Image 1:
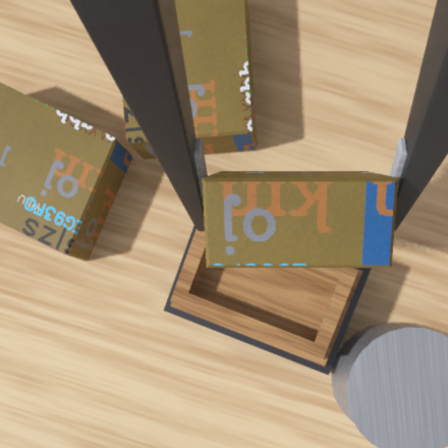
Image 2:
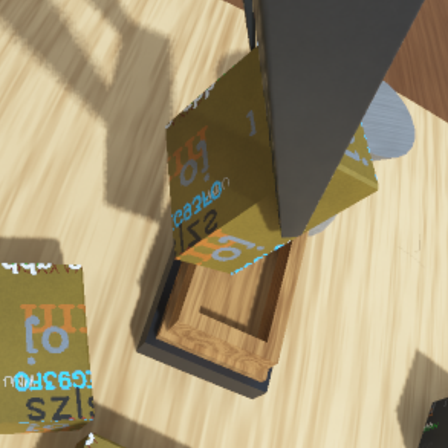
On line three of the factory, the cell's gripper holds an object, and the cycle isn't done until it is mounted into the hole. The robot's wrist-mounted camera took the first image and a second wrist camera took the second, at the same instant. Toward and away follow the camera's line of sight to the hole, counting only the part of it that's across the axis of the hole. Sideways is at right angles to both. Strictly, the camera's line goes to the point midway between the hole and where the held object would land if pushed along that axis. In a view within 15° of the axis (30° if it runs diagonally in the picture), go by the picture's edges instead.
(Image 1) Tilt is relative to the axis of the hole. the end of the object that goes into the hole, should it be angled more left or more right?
right
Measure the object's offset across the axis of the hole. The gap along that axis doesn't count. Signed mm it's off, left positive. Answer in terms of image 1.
-11.4 mm
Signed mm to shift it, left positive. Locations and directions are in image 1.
11.4 mm
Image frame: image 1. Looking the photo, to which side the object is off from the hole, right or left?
Right
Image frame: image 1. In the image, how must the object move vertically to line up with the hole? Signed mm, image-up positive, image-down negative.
-25.0 mm
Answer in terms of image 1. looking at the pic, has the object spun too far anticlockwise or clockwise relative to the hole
anticlockwise
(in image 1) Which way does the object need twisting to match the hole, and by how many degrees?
Clockwise, 21°
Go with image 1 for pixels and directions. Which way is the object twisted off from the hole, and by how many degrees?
Counterclockwise, 21°
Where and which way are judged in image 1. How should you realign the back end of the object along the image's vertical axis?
Tilt it up
